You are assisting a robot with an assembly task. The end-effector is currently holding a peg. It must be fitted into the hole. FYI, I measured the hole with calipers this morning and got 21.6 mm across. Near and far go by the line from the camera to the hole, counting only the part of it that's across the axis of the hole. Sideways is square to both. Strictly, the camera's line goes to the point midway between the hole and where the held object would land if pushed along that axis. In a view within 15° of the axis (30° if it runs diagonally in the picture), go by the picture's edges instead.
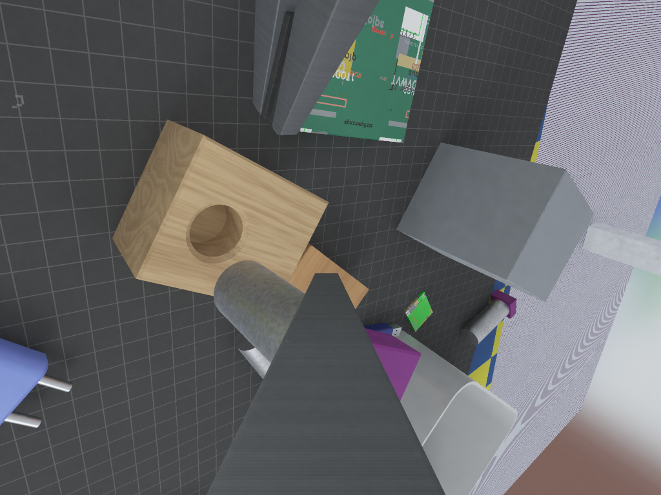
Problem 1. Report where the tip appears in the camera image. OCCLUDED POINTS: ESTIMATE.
[243, 289]
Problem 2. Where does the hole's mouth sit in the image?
[219, 232]
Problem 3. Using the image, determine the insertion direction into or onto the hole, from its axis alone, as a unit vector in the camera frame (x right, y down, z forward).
[-0.59, -0.36, 0.72]
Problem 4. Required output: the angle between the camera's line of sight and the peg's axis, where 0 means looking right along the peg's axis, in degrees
35
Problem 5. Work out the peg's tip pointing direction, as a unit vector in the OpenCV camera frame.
[-0.60, -0.28, 0.75]
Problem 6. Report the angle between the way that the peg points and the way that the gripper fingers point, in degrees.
37
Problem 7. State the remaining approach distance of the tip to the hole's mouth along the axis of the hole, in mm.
32 mm
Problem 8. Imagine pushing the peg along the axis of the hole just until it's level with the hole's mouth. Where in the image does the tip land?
[206, 253]
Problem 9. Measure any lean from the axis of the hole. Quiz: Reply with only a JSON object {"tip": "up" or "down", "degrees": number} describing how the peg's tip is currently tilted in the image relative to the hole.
{"tip": "down", "degrees": 3}
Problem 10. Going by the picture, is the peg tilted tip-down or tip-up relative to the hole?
tip-down
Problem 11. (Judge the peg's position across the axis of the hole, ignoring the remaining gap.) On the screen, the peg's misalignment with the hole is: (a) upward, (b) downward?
(b) downward
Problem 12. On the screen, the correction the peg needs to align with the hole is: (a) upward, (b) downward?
(a) upward
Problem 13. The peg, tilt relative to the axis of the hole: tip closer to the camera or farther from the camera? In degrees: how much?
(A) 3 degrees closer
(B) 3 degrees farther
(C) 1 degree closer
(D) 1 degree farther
B
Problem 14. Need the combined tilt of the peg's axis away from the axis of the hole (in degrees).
4
